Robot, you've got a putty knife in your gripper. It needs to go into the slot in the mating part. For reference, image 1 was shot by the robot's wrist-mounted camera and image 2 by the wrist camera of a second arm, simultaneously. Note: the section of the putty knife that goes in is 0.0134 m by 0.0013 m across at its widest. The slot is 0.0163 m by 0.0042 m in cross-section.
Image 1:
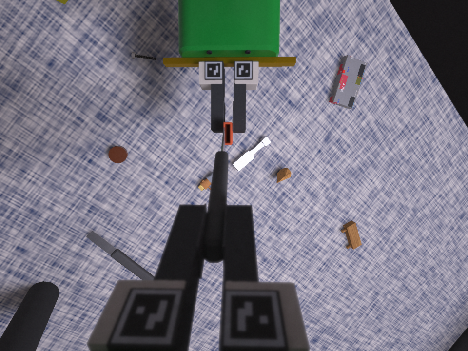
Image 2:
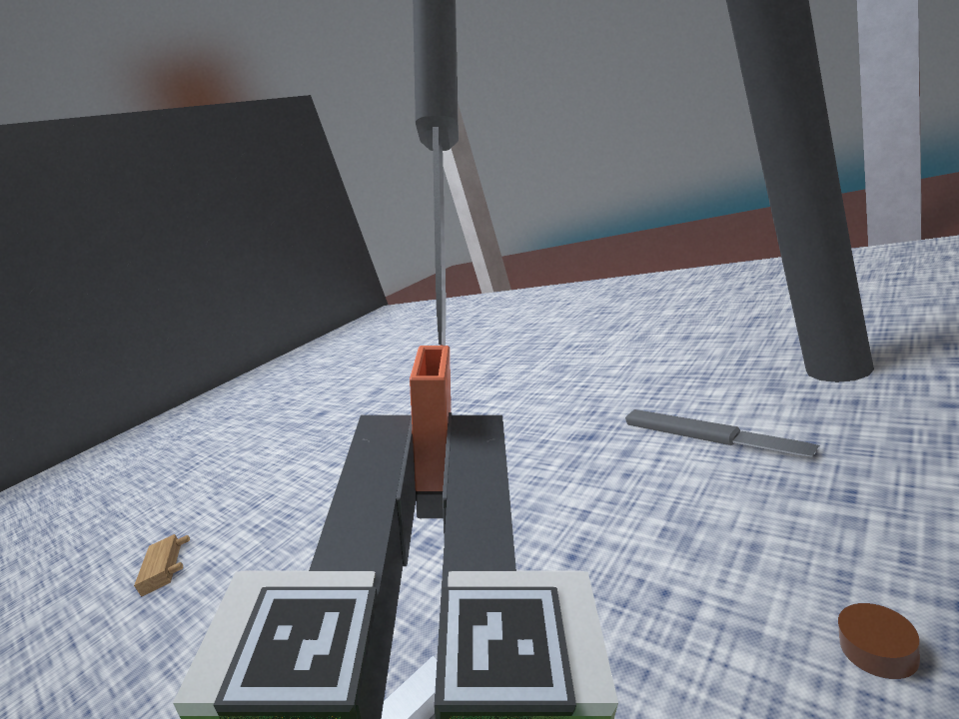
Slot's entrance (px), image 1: (227, 133)
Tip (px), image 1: (224, 133)
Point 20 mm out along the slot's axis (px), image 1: (226, 134)
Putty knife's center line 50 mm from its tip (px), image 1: (221, 162)
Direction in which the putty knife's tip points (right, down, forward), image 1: [0.01, -0.54, 0.84]
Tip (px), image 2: (442, 345)
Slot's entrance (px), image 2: (431, 360)
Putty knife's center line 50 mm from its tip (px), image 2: (437, 121)
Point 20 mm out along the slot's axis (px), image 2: (428, 272)
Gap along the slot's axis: 3.6 mm
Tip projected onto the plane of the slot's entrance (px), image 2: (442, 360)
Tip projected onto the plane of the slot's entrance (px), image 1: (224, 133)
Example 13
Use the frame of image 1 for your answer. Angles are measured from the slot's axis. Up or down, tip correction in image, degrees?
Down 22°
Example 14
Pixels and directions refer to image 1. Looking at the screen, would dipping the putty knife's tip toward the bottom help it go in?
Yes
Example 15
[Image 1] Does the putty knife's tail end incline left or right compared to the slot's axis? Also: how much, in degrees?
Right, 1°
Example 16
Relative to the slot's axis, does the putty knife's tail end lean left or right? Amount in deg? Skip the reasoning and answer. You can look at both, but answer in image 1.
Right, 1°
